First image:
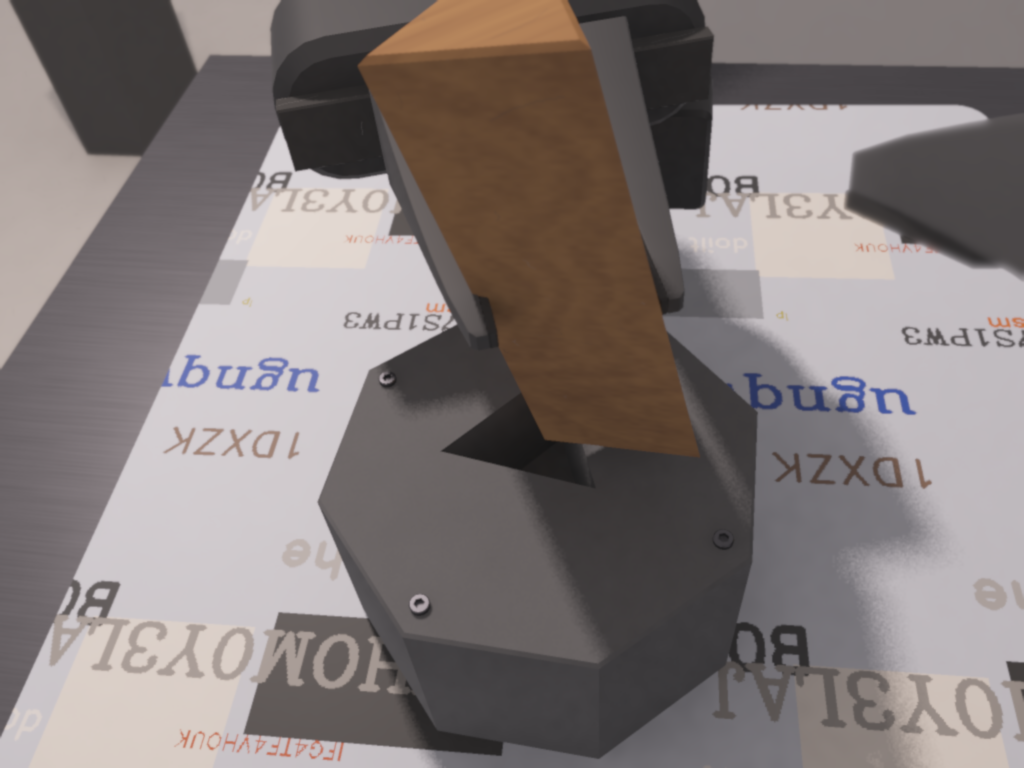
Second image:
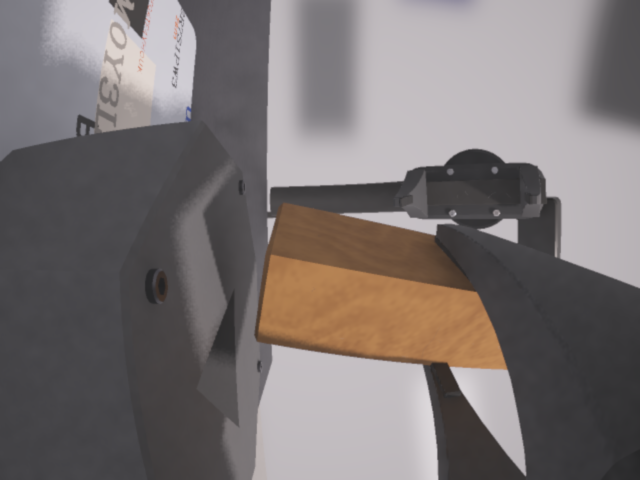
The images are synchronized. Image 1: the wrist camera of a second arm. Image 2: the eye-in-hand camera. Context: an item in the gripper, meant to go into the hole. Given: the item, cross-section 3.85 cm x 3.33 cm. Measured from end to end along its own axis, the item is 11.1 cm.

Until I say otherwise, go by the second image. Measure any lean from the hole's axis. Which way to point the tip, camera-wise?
Away from the camera.
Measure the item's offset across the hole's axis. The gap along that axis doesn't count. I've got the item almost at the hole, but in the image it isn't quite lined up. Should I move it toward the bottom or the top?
bottom
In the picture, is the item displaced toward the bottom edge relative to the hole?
No
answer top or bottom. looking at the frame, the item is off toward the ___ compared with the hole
top
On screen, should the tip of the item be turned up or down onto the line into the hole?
down
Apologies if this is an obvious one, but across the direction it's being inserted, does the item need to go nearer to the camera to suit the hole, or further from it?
further
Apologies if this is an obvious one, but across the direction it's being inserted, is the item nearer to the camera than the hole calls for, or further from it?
nearer
